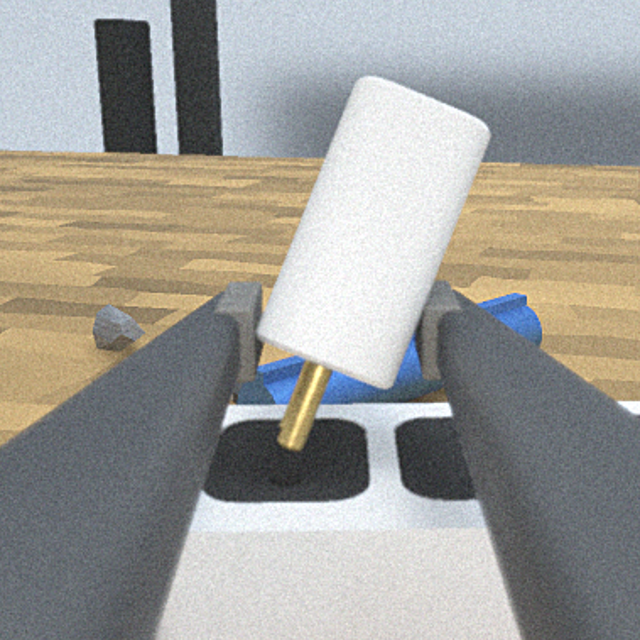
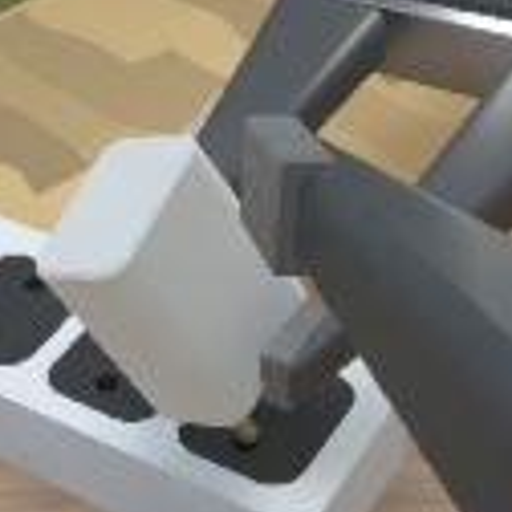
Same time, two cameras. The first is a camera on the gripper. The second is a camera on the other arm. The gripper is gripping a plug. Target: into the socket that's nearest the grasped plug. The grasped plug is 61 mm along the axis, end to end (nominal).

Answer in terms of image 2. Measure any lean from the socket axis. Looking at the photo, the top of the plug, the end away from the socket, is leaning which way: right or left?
left
